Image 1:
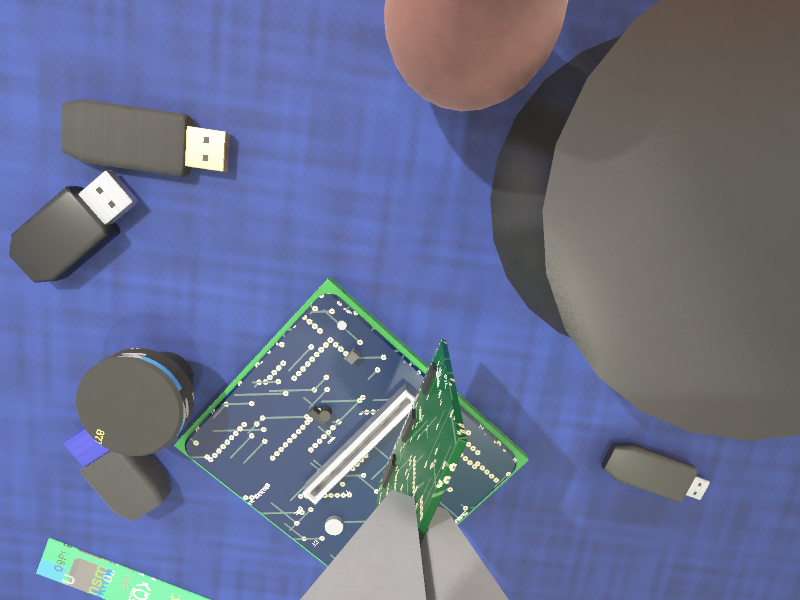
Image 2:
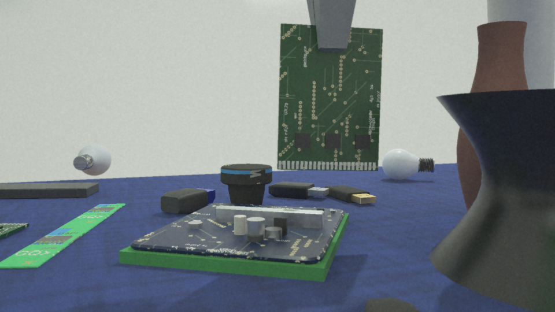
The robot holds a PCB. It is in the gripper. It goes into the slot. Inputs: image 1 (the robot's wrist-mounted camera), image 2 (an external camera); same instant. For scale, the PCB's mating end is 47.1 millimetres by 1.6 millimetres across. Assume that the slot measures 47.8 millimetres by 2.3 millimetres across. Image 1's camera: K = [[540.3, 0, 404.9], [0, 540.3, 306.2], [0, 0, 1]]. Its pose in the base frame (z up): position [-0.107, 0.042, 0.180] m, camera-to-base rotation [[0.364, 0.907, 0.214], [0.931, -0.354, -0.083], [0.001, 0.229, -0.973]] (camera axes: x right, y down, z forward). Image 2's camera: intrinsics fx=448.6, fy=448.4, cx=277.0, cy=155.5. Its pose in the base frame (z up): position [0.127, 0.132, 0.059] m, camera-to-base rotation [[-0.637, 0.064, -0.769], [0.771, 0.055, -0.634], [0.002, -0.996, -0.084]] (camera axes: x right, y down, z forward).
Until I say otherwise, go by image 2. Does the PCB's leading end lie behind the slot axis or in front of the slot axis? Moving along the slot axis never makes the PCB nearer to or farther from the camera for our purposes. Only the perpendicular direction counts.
In front
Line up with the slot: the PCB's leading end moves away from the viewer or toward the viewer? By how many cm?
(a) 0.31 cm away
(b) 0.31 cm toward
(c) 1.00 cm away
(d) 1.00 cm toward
a
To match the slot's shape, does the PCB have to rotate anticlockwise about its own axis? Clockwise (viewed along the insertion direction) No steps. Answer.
No
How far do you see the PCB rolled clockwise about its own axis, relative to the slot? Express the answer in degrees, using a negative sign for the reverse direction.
-21
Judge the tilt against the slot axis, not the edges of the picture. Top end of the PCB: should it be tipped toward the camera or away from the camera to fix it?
toward
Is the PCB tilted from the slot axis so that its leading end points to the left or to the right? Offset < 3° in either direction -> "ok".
ok
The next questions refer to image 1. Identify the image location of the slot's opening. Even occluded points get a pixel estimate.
[359, 449]
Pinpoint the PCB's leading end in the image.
[411, 412]
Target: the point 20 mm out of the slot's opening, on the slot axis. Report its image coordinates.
[353, 482]
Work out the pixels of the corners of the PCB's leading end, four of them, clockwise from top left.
[440, 339], [445, 341], [384, 481], [379, 479]
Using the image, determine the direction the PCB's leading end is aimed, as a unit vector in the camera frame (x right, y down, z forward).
[0.02, -0.19, 0.98]
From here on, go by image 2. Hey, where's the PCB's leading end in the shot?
[328, 170]
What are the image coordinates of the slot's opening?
[268, 209]
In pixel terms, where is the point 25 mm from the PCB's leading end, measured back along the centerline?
[329, 115]
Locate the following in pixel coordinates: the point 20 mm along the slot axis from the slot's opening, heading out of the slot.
[268, 167]
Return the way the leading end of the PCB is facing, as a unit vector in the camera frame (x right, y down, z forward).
[-0.02, 1.00, 0.05]
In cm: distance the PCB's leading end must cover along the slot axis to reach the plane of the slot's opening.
1.90 cm
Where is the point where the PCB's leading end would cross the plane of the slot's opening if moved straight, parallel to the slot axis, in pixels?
[327, 211]
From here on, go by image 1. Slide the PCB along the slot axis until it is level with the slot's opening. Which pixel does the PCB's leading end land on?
[411, 387]
